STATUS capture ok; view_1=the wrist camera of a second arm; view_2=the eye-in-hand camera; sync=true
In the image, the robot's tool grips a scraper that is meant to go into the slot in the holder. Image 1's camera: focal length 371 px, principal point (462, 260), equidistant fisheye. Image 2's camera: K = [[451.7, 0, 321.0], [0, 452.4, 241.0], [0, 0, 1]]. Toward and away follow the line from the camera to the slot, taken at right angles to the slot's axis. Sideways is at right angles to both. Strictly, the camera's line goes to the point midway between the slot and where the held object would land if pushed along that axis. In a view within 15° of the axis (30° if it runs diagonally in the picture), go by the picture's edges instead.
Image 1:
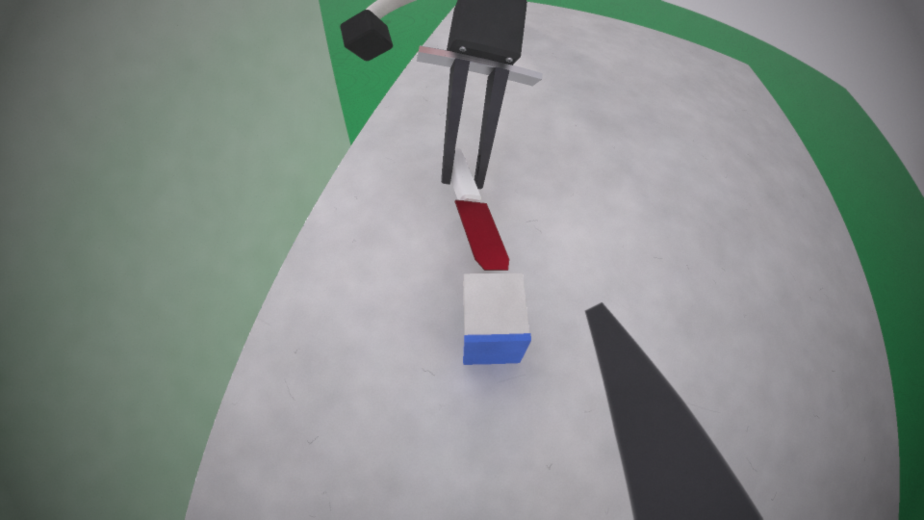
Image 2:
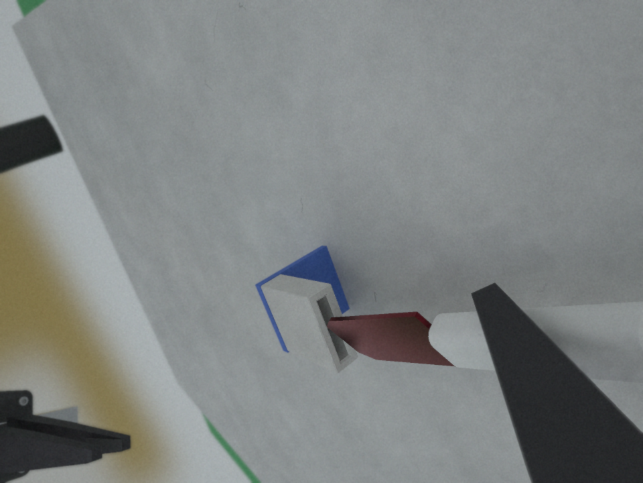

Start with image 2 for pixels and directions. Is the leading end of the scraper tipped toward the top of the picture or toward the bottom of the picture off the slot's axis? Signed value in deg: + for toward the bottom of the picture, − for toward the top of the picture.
9
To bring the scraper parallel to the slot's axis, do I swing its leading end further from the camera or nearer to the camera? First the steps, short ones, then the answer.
Leading end at (343, 338)
50 mm back along its center line: (431, 340)
If it were straight, that would be at (447, 375)
The difference has a component of 20.5 px nearer to the camera
At about 2.23 px/mm, that's 20.5 / 2.23 = 9.2 mm
Its rear end leans asin(9.2 / 50) = 11° that way, so its leading end points further from the camera
Answer: Nearer
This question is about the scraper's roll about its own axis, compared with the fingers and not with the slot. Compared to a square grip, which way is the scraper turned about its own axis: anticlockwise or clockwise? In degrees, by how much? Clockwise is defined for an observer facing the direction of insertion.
10° anticlockwise
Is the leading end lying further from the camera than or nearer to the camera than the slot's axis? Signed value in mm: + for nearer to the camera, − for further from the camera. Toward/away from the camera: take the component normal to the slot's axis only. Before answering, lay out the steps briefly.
Image 2: leading end at (343, 338), slot at (334, 329)
Image 1: leading end at (496, 270), slot at (492, 278)
Let g be the gap along the axis, d the offset away from image 2's camera, and s the offset downward in image 2
s ≈ 2.4 mm
In image 2 it looks 4.3 mm out along the axis: 0.63 g + 0.78 d - 0.01 s = 4.3
In image 1 it looks 4.7 mm out along the axis: 0.86 g - 0.39 d + 0.32 s = 4.7
Solving: g = 5.2 mm, d = 1.4 mm
Answer: -1.4
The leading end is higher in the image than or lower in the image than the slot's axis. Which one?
Lower
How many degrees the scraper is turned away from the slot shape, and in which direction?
24° counterclockwise
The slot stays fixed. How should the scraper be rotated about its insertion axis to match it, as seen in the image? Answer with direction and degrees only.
clockwise 24 degrees
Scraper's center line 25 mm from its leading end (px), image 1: (484, 237)
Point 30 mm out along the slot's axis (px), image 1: (489, 237)
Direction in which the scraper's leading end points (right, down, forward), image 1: [0.26, 0.81, -0.52]
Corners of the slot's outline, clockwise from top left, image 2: (318, 301), (327, 295), (349, 355), (341, 361)
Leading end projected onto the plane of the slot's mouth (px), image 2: (335, 336)
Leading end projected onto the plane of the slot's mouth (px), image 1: (497, 277)
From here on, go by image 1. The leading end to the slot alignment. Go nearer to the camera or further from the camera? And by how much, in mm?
0.4 mm further
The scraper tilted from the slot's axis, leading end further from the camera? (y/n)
Yes
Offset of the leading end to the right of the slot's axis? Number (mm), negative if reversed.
2.8
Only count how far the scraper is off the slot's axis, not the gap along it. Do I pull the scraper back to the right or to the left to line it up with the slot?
left
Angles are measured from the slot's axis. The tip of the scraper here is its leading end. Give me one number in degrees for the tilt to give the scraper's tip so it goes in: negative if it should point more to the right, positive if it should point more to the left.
+14°
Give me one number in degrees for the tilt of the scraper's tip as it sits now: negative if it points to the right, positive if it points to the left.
-14°
